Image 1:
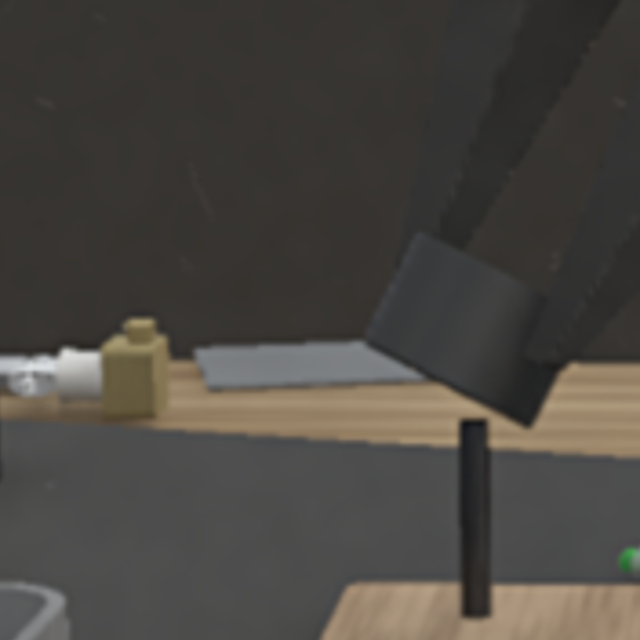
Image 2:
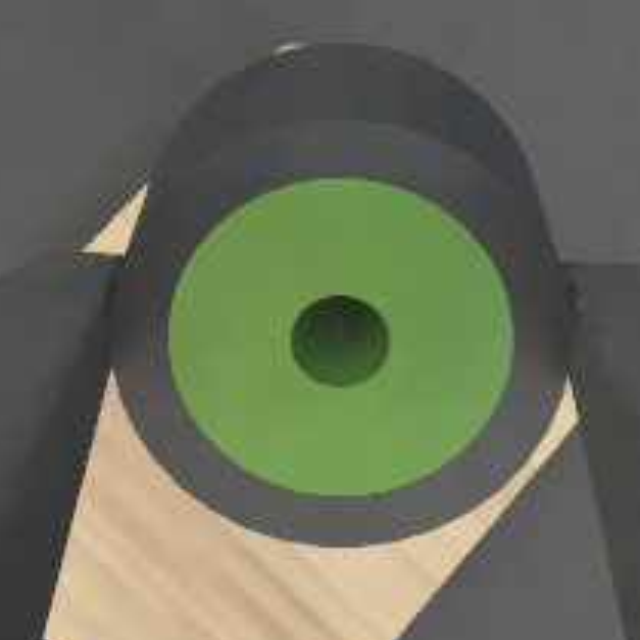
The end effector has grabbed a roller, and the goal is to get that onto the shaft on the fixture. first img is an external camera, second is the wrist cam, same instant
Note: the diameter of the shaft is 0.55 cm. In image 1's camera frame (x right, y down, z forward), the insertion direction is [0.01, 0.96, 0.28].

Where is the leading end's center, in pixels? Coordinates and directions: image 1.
[445, 387]

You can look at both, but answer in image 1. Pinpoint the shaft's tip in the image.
[473, 420]

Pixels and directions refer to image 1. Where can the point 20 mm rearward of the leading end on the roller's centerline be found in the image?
[500, 280]

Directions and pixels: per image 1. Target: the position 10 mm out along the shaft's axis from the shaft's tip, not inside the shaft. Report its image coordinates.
[472, 363]

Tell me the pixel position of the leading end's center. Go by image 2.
[342, 232]

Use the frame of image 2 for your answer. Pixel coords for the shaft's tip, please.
[390, 361]

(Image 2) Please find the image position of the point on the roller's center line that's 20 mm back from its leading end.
[340, 337]

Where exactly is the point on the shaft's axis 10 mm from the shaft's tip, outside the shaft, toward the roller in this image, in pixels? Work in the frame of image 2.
[415, 355]

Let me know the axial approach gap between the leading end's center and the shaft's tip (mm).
7.7 mm

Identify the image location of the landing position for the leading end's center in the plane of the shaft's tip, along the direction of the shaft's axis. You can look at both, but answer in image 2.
[327, 244]

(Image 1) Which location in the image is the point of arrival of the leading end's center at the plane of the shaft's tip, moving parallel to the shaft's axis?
[446, 433]

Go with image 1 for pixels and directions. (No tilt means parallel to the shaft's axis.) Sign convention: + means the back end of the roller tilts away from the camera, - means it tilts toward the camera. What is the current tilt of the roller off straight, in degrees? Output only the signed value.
+11

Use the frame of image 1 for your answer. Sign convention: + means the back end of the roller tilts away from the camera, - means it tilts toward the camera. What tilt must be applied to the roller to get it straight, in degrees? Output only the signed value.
-11

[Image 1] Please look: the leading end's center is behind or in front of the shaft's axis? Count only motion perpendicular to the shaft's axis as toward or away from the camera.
In front

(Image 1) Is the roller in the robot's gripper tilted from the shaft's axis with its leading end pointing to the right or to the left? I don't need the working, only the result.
Left

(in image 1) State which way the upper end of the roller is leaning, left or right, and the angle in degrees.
Right, 28 degrees

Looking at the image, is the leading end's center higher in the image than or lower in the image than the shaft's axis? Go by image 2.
Higher

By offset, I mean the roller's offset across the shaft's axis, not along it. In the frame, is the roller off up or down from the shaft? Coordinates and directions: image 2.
up

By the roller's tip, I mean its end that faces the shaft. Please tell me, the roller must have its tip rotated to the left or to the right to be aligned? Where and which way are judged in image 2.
To the left.

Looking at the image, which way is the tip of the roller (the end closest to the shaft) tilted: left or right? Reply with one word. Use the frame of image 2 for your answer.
right
